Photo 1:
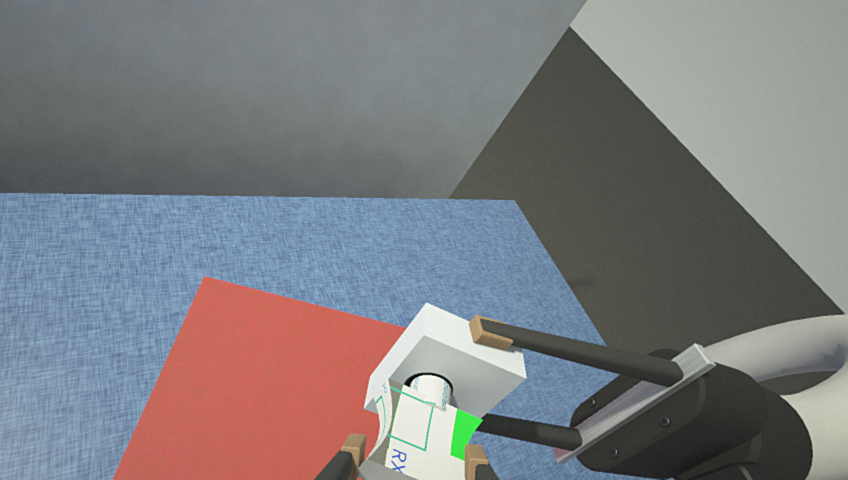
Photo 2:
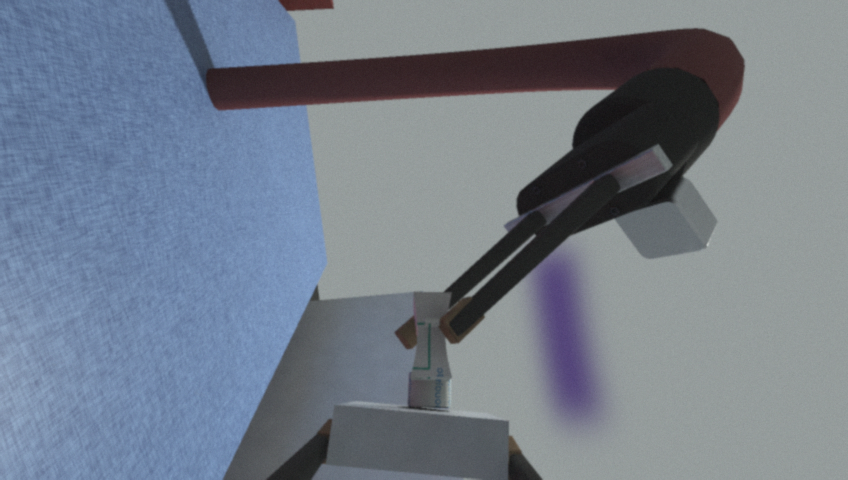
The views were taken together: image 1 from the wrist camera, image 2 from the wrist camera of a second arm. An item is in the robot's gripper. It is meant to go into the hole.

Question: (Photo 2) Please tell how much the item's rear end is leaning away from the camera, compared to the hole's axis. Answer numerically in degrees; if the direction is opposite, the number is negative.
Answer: 3.5

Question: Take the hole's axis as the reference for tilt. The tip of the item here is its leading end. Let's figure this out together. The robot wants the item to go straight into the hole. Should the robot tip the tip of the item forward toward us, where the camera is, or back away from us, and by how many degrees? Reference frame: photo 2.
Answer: Back away from us, 3.5 degrees.

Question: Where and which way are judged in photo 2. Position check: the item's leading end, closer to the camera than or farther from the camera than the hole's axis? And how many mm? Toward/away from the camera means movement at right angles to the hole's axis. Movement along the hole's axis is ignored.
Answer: Closer, 0.1 mm

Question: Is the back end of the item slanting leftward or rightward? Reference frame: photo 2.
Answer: It slants leftward.

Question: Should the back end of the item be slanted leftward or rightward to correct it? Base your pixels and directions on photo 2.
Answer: It should be slanted rightward.

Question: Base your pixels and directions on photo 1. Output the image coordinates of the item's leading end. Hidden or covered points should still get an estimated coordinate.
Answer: (430,387)

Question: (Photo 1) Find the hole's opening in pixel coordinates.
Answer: (428,388)

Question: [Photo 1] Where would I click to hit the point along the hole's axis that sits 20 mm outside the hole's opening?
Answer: (425,435)

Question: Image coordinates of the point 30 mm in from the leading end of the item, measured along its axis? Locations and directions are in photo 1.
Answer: (419,464)

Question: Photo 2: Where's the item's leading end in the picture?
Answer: (429,407)

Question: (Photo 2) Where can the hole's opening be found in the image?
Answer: (423,408)

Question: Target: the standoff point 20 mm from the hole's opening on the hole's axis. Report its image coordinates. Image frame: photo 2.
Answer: (427,353)

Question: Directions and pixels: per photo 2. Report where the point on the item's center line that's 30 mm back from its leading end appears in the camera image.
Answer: (430,325)

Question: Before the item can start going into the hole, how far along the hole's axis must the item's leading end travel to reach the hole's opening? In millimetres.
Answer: 0.8 mm

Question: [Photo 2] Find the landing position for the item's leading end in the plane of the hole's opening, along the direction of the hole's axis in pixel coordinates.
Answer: (429,409)

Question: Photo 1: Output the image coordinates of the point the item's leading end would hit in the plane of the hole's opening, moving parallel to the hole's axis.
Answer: (431,385)

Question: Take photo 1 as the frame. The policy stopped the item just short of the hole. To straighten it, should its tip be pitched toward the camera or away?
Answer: Its tip should be pitched away from the camera.

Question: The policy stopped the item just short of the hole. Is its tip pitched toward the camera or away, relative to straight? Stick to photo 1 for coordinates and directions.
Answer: Its tip is pitched toward the camera.

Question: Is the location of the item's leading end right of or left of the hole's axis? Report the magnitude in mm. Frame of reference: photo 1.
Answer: Right, 1.0 mm

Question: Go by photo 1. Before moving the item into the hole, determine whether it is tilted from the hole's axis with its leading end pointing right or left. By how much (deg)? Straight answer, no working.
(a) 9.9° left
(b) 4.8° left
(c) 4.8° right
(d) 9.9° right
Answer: c

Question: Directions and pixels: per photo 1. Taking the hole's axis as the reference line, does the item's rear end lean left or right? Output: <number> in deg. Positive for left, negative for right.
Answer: 4.8
